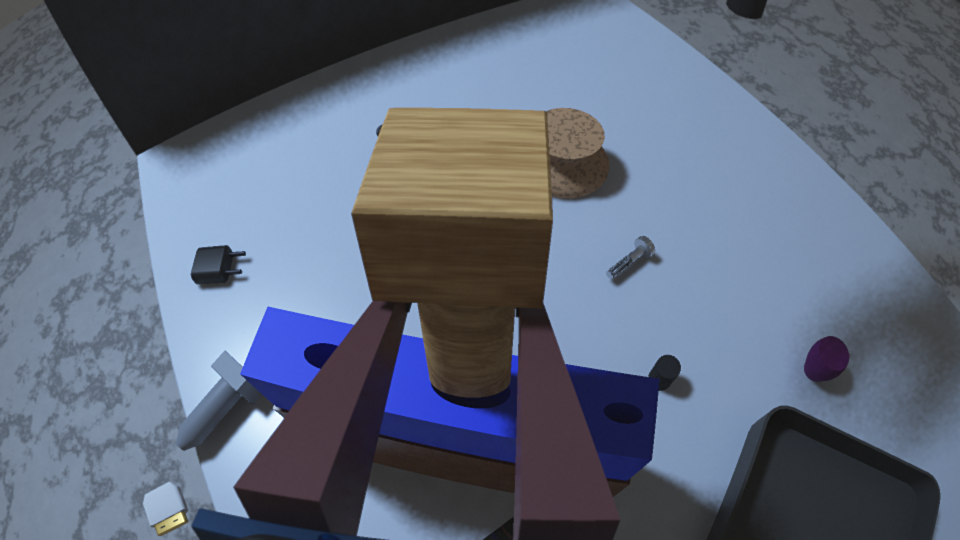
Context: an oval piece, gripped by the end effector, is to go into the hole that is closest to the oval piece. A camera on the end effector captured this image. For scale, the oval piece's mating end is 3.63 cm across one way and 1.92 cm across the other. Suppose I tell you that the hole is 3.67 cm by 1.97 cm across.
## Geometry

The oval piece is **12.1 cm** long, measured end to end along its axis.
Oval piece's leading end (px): (469, 378)
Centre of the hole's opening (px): (470, 386)
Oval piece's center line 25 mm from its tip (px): (468, 347)
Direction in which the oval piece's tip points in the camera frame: [0.01, 0.67, 0.74]
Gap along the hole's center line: 0.36 cm
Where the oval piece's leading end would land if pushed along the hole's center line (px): (470, 381)
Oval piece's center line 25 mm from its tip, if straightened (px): (466, 357)

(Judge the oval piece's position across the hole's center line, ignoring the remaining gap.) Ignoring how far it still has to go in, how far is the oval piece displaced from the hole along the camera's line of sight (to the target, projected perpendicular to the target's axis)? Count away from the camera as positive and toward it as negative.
+2.6 mm

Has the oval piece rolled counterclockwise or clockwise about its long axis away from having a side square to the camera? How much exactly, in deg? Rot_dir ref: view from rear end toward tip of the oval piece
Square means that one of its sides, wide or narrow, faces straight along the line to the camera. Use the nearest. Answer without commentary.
Clockwise, 7 deg

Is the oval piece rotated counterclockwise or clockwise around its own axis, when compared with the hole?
Counterclockwise

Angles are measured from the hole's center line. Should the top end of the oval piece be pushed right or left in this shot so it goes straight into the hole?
Left.

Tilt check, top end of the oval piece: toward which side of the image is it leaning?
Right

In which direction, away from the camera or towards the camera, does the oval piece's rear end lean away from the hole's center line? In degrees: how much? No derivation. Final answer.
Away, 10 deg

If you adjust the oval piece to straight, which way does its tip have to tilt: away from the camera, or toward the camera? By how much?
Away from the camera, 10 degrees
